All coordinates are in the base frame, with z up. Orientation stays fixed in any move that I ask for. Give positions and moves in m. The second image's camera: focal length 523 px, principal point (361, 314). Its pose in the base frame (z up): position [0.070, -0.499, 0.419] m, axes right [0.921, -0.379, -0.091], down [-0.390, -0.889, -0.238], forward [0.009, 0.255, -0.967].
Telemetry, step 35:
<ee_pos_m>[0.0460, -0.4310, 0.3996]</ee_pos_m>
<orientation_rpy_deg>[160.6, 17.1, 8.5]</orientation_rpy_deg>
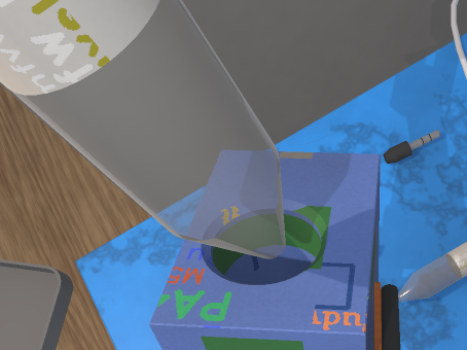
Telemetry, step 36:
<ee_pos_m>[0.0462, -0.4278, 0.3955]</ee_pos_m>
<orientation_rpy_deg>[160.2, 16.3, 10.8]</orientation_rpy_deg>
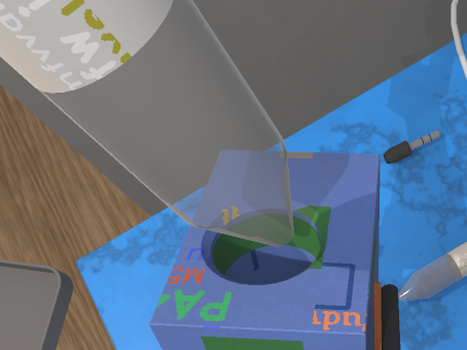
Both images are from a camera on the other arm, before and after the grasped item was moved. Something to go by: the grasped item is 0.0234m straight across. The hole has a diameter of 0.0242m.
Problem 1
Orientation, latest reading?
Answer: [160.2, 16.3, 10.8]
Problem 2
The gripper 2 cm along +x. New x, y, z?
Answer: [0.0662, -0.4278, 0.3955]
